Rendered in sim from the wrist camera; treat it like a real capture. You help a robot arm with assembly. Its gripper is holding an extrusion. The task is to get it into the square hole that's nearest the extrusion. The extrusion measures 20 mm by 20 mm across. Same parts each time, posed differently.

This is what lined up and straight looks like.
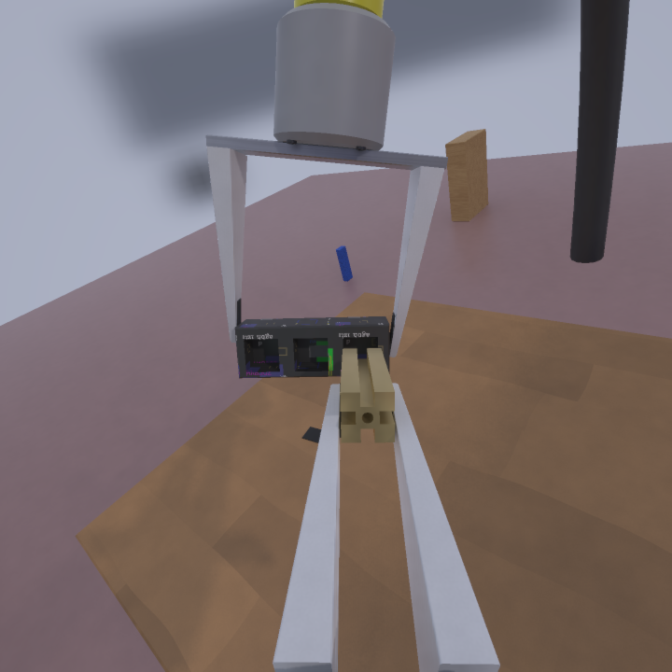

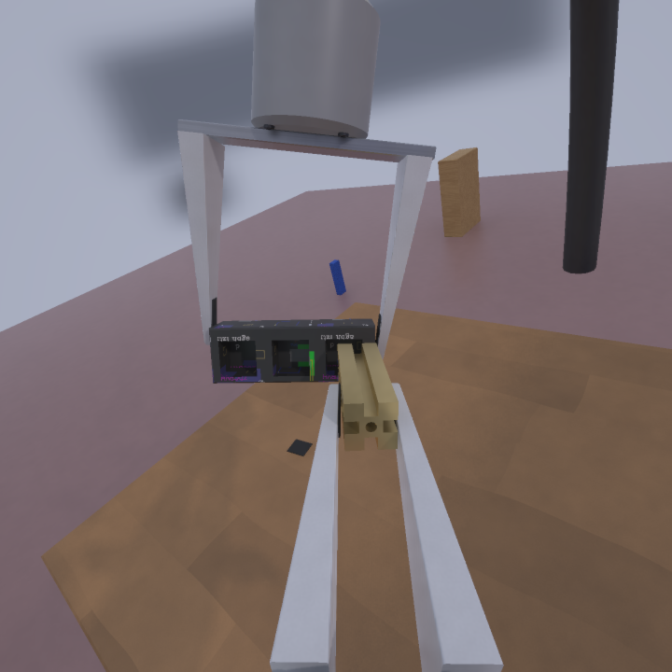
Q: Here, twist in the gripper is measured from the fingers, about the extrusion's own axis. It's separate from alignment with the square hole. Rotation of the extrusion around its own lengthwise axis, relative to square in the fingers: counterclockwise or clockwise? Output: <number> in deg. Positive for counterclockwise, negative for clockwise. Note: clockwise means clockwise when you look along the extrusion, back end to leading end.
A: -0.3

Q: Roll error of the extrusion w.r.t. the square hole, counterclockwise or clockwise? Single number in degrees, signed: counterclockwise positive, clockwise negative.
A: 0.5

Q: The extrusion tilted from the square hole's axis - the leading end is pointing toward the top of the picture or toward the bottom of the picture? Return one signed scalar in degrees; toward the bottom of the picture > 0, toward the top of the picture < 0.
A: -8.2
